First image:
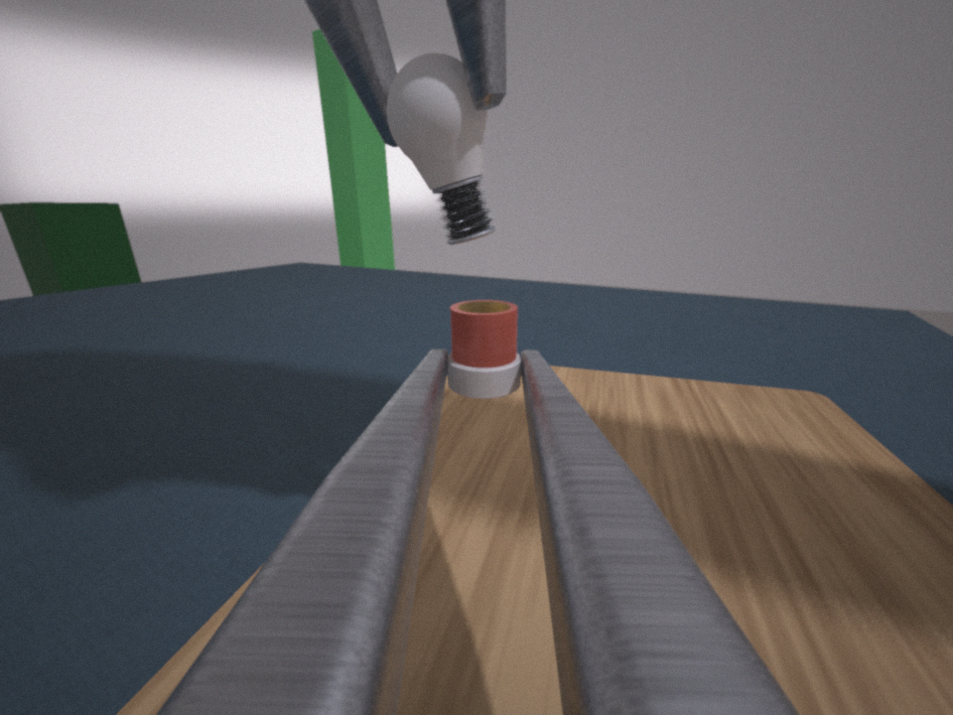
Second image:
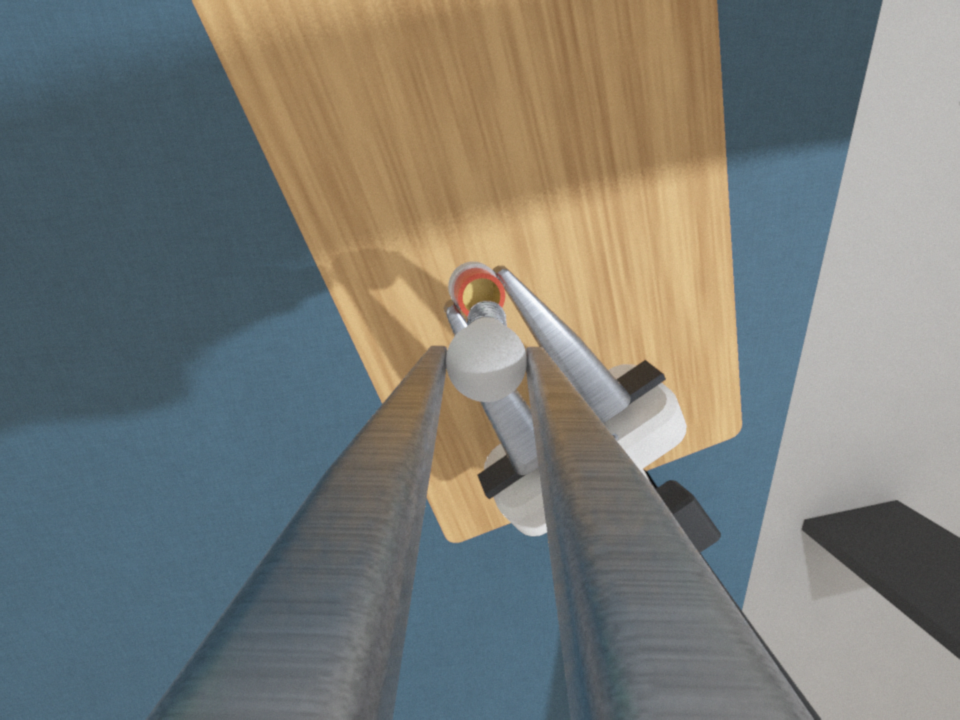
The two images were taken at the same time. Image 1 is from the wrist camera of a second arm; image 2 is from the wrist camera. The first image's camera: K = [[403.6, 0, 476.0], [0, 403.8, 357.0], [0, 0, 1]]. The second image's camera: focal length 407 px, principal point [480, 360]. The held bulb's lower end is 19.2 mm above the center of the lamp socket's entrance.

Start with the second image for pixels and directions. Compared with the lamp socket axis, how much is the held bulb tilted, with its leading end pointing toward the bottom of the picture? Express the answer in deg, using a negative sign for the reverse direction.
-11
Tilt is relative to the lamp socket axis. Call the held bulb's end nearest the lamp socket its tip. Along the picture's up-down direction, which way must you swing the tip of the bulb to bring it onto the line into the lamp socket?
Downward
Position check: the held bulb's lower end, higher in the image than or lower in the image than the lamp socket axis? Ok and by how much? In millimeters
lower, 3 mm
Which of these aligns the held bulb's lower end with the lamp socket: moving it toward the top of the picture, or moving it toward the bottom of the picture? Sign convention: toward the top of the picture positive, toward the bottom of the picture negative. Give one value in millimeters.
3
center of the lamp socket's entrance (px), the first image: [483, 306]
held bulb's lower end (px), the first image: [471, 237]
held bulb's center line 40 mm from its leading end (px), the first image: [423, 62]
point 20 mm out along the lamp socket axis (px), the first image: [483, 233]
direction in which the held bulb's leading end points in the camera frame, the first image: [0.27, 0.89, 0.38]
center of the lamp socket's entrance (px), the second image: [481, 297]
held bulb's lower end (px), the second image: [486, 317]
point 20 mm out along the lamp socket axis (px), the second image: [491, 309]
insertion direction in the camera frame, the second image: [-0.17, -0.35, 0.92]
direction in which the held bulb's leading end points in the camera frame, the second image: [0.02, -0.53, 0.85]
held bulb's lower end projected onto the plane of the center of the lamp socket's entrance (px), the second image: [477, 305]
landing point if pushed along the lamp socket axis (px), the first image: [472, 308]
